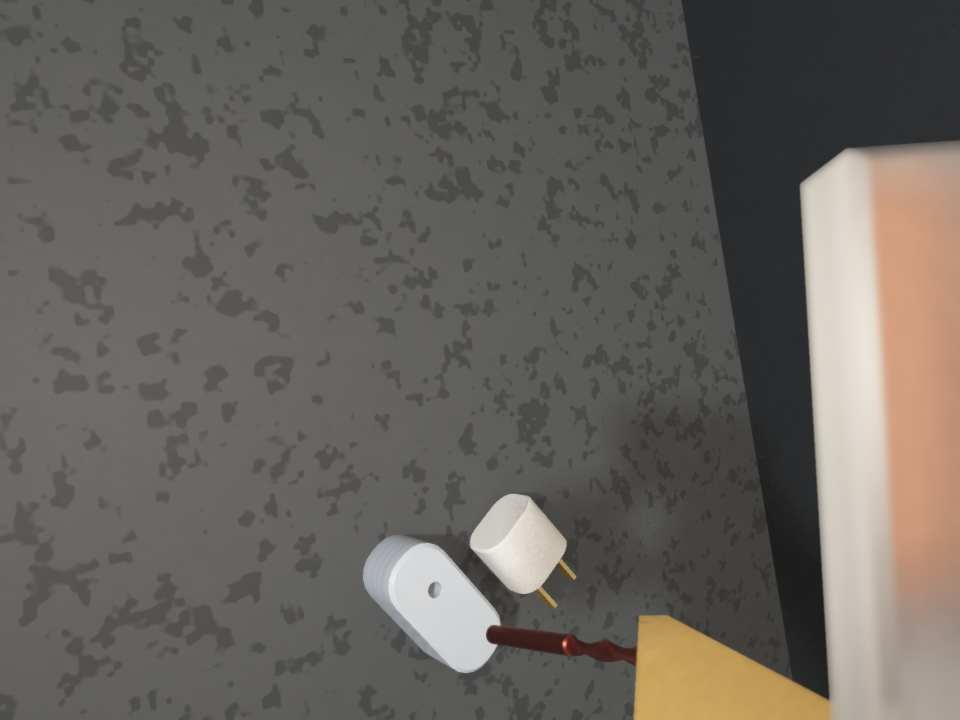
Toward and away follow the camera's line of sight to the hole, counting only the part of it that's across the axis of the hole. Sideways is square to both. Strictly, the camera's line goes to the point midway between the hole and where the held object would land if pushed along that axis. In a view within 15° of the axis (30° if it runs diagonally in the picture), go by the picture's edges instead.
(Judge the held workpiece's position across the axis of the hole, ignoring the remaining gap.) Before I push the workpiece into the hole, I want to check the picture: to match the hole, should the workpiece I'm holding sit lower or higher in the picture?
higher
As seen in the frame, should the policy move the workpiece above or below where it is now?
Above
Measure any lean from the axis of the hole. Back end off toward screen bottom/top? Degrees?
Toward screen top, 8.8°
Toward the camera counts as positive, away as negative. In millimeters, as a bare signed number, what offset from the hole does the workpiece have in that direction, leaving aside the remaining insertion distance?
5.8
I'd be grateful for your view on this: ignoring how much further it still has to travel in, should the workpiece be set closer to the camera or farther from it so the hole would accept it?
farther
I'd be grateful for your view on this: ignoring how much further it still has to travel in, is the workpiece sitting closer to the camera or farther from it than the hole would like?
closer
